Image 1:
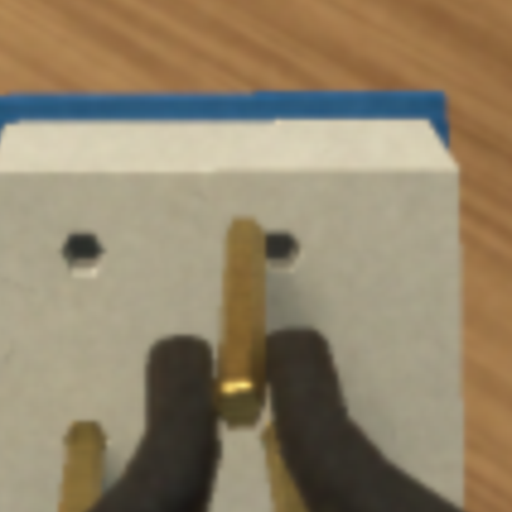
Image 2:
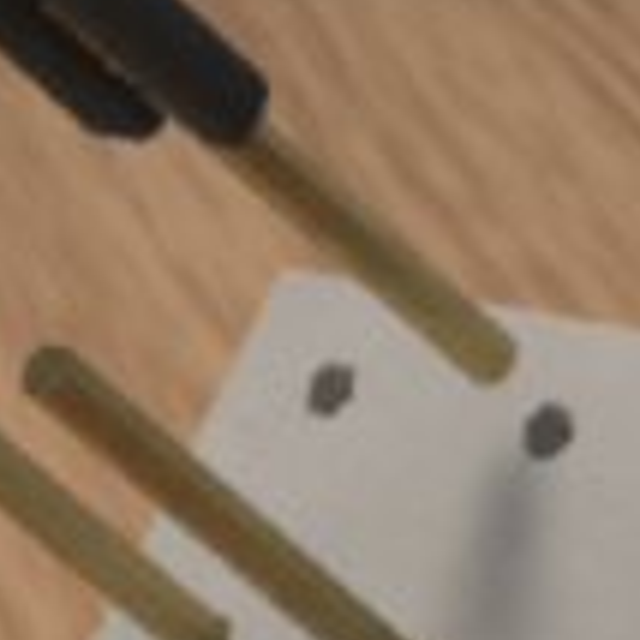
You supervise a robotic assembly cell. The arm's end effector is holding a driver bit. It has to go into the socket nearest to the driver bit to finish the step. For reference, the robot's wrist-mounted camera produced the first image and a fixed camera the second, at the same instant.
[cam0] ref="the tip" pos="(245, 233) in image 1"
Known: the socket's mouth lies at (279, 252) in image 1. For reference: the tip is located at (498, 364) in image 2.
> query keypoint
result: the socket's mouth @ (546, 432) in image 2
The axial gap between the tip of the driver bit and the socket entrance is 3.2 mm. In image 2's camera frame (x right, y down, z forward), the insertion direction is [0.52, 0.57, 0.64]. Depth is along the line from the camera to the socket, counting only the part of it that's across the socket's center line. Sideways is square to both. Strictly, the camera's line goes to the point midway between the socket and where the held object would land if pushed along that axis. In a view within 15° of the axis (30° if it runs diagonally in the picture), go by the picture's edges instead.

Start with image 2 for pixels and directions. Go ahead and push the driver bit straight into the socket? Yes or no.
No. Swing the driver bit's back end 3° toward the viewer, pivoting on its tip. Roll it 8° clockwise, as seen from its back end. Move the driver bit 1 mm toward the bottom of the picture and 4 mm toward the viewer. Then slide it straight in.
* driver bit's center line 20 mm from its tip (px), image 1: (243, 297)
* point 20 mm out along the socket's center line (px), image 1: (293, 316)
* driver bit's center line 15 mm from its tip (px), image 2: (363, 245)
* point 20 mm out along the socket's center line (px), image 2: (378, 276)
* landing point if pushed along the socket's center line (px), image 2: (524, 388)
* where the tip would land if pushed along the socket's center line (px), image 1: (243, 224)
